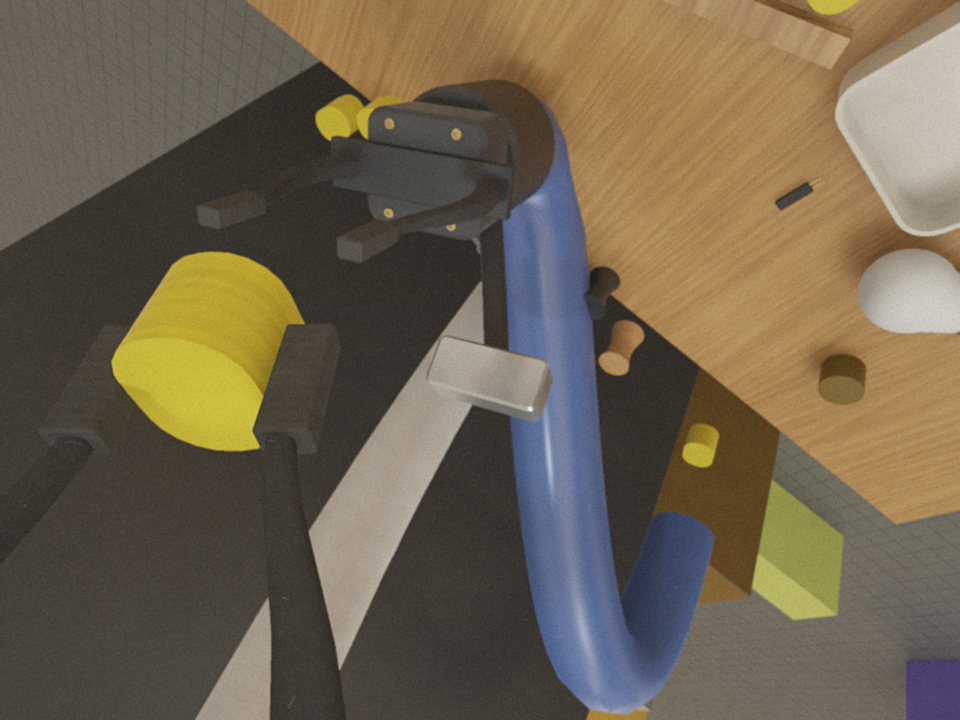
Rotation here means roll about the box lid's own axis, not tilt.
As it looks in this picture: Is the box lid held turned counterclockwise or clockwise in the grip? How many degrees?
7.1° counterclockwise
